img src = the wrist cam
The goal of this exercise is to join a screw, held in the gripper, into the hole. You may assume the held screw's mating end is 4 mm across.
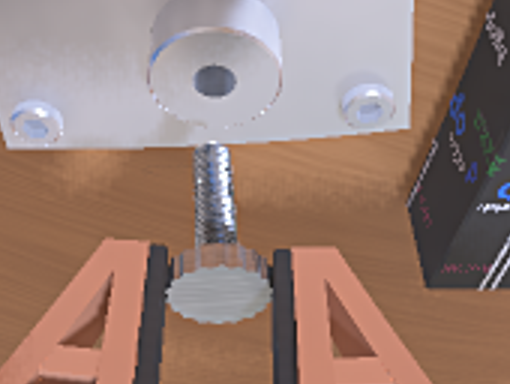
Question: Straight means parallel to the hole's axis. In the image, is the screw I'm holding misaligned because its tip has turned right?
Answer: No

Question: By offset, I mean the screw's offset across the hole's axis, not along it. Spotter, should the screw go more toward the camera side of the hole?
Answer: Yes
